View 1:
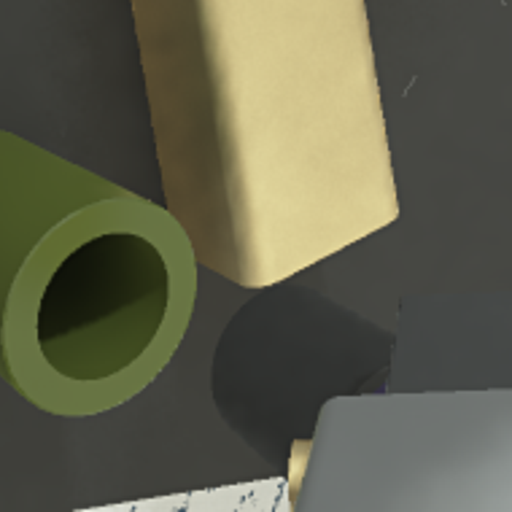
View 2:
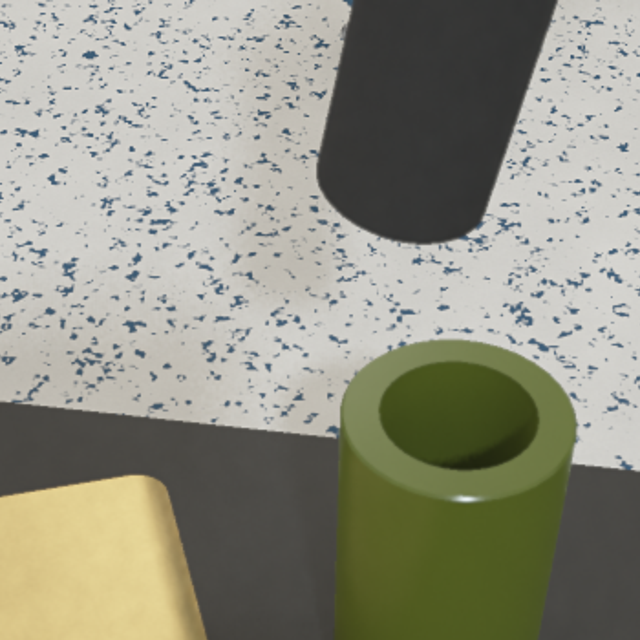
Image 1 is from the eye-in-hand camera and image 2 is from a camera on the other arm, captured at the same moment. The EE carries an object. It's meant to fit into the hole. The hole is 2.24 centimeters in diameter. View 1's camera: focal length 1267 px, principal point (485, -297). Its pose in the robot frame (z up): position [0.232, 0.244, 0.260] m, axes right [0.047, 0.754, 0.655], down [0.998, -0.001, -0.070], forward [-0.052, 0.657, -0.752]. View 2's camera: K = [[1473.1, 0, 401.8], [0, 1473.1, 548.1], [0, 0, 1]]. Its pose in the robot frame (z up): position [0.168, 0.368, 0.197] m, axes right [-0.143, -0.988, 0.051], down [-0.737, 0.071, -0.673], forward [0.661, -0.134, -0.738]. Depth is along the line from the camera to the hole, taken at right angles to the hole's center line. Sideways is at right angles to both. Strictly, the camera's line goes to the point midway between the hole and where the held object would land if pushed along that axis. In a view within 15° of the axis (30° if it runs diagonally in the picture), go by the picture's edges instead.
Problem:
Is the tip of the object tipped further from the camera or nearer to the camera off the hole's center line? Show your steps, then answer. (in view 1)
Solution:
Tip at (280, 361)
10 mm back along its center line: (308, 381)
If it were straight, that would be at (318, 384)
The difference has a component of 10.2 px nearer to the camera
At about 5.63 px/mm, that's 10.2 / 5.63 = 1.8 mm
Its tail end leans asin(1.8 / 10) = 10° that way, so its tip points further from the camera
=> further
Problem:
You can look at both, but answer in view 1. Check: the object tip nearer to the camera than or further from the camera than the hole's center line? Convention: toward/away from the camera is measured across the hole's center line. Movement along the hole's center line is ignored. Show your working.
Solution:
View 1: tip at (280, 361), hole at (105, 305)
View 2: tip at (401, 187), hole at (459, 413)
Let g be the gap along the axis, d the offset away from view 1's camera, and s the offset downward in view 1
s ≈ -6.2 mm
In view 1 it looks 25.5 mm out along the axis: 0.52 g + 0.86 d + 0.02 s = 25.5
In view 2 it looks 26.1 mm out along the axis: 0.74 g + 0.32 d + 0.59 s = 26.1
Solving: g = 37.0 mm, d = 7.4 mm
=> further
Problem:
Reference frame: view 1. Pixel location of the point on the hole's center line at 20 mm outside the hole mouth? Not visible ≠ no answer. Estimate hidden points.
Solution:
(162, 344)
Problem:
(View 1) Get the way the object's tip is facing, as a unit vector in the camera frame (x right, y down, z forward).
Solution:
[-0.52, 0.16, 0.84]
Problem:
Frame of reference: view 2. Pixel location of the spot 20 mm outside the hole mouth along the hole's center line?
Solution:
(471, 299)
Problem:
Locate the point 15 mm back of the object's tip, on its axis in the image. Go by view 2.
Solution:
(431, 81)
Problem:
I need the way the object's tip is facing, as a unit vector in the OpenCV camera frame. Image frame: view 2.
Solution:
[-0.22, 0.60, 0.76]
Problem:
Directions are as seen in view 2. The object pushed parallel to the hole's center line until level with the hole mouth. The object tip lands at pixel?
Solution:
(387, 415)
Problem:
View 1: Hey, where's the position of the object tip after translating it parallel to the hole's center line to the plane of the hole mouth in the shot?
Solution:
(162, 290)
